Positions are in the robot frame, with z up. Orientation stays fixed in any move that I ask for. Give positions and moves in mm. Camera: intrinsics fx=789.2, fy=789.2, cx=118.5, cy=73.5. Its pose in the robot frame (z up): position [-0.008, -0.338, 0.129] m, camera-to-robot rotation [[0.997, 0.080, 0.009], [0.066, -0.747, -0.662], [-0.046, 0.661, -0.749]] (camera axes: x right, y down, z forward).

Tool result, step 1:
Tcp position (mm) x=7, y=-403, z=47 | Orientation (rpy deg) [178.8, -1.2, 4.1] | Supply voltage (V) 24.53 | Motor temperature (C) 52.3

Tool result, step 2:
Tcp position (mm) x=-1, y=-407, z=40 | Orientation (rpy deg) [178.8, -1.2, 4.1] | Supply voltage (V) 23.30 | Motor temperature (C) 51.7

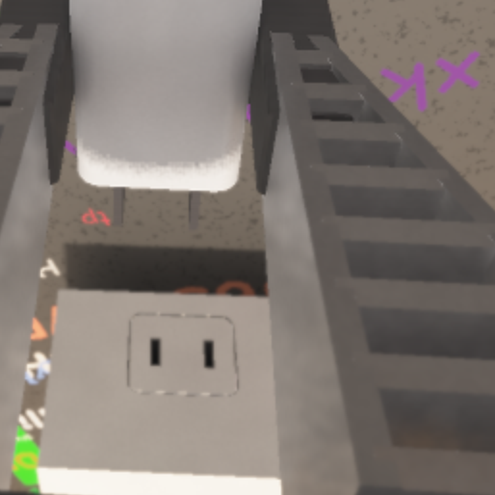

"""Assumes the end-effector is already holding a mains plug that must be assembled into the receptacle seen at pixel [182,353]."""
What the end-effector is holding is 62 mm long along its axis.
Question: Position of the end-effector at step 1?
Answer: x=7, y=-403, z=47
